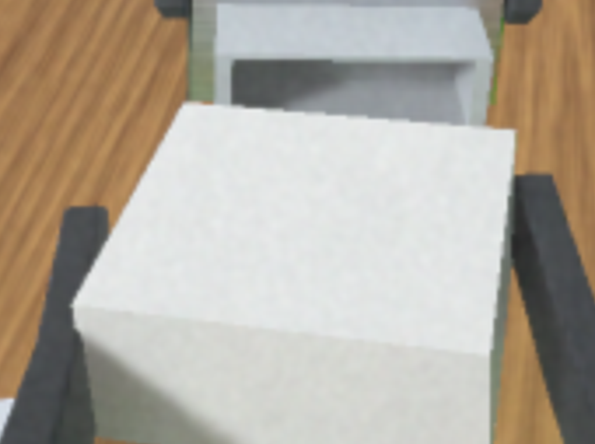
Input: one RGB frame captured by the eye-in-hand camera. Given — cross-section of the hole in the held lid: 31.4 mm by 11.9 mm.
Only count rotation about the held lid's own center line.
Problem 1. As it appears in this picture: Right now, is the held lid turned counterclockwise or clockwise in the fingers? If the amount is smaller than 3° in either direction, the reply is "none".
none

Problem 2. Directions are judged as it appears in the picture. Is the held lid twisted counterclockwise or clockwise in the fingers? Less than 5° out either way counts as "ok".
ok
